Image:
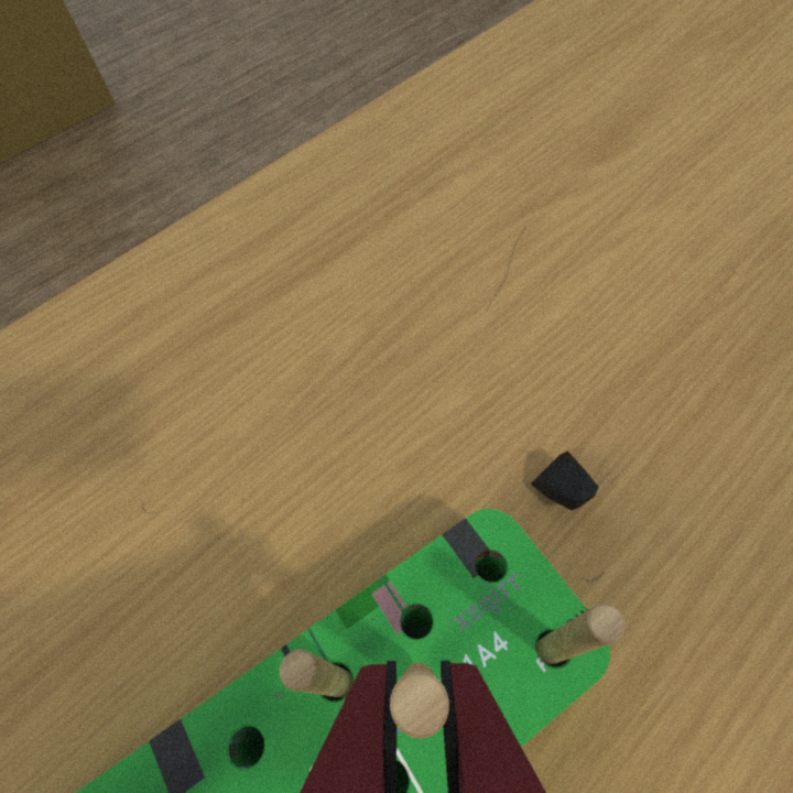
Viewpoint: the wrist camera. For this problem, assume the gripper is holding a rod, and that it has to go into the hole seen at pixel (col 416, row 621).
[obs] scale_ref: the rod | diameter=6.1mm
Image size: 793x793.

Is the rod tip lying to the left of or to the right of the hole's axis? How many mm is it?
right, 0.4 mm
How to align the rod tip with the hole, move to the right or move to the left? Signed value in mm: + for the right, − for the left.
-0.4
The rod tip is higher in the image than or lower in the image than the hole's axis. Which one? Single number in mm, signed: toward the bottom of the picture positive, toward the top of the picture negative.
12.5
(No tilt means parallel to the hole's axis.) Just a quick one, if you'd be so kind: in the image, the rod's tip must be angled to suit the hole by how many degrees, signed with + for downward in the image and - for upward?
+5°
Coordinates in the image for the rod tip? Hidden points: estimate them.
(418, 677)
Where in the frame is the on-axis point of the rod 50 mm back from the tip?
(419, 691)
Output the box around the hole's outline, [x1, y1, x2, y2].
[399, 603, 432, 638]
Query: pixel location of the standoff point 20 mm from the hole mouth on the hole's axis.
(415, 607)
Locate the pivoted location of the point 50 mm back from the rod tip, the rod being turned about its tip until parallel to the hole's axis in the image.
(415, 659)
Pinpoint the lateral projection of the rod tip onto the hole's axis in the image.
(416, 616)
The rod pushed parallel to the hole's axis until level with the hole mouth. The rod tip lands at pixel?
(419, 679)
